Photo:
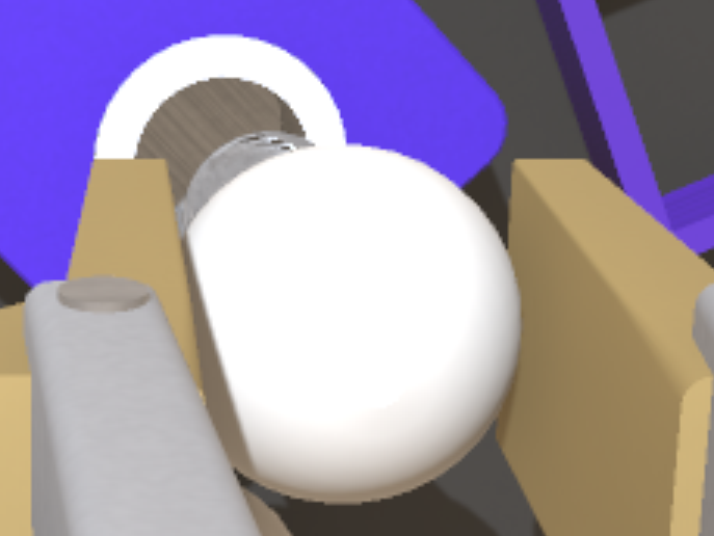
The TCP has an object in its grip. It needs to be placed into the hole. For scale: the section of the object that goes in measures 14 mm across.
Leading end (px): (265, 212)
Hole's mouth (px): (222, 164)
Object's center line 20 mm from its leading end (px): (313, 283)
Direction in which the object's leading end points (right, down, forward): [-0.09, -0.29, 0.95]
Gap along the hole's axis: 16 mm
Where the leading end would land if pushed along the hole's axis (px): (233, 164)
